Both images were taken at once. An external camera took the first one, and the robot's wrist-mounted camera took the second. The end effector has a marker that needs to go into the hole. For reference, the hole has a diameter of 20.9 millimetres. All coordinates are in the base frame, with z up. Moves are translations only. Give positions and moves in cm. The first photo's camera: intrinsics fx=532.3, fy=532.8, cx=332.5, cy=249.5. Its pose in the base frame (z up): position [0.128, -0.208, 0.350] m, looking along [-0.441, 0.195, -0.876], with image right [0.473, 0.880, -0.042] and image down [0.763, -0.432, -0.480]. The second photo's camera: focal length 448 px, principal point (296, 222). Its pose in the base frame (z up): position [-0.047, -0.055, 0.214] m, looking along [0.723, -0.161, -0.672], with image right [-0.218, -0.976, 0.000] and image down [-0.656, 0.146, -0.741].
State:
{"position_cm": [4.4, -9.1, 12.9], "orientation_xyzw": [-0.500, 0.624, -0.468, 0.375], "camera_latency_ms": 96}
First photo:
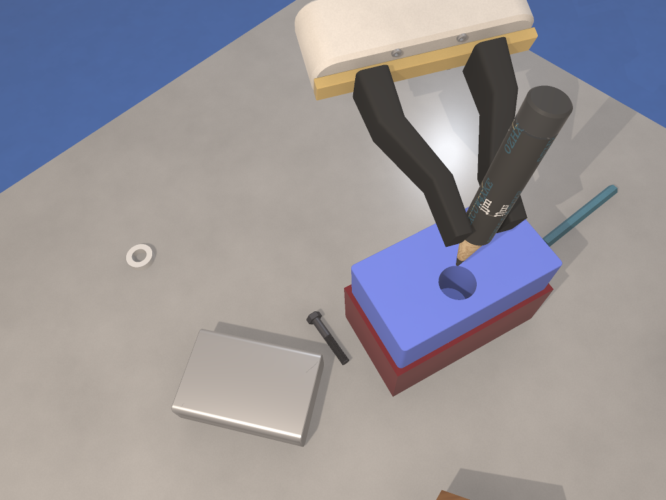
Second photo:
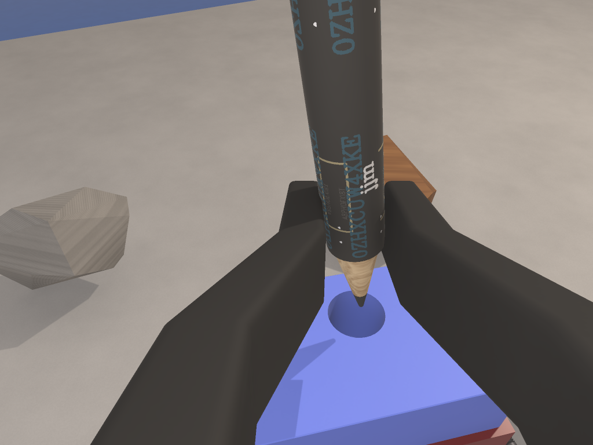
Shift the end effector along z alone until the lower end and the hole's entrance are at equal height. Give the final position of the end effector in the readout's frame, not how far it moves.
[4.4, -9.1, 11.7]
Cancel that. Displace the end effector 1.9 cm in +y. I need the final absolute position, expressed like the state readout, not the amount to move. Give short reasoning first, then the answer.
Now at [4.4, -9.1, 12.9]
Move by [0.0, 1.9, 0.0]
x: 4.4 + 0.0 = 4.4
y: -9.1 + 1.9 = -7.2
z: 12.9 + 0.0 = 12.9
=> [4.4, -7.2, 12.9]
